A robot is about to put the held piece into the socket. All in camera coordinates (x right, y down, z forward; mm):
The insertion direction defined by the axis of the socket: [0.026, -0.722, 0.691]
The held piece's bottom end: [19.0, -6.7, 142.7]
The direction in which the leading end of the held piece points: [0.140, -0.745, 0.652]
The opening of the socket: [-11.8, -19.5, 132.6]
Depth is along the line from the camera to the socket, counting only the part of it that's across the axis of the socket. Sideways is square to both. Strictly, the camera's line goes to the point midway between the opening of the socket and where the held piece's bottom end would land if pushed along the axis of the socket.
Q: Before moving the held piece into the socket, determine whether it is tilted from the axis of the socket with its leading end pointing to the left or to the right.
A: right

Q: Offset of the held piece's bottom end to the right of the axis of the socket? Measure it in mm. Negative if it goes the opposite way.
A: 31

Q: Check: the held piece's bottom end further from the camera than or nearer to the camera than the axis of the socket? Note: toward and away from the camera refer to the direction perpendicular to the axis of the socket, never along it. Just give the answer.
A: further

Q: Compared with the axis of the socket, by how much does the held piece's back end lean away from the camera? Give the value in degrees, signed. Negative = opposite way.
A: 2.5
